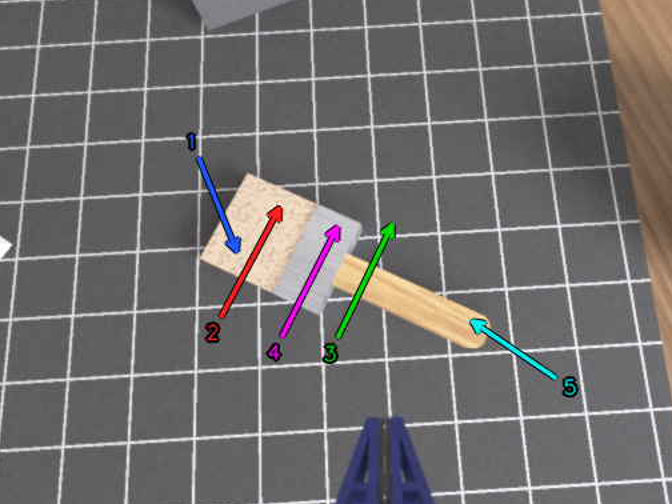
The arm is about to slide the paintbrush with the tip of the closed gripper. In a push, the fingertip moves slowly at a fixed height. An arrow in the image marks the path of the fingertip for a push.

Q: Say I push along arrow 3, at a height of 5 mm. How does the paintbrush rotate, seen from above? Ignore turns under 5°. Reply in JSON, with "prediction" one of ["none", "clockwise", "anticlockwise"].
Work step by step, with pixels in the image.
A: The push goes from [338, 336] to [391, 225].
In the image, it goes mostly up.
The center of mass is at [326, 263].
The push's line passes right of the center of mass.
Pushing up, right of the center of mass, turns it counterclockwise.
Answer: {"prediction": "anticlockwise"}
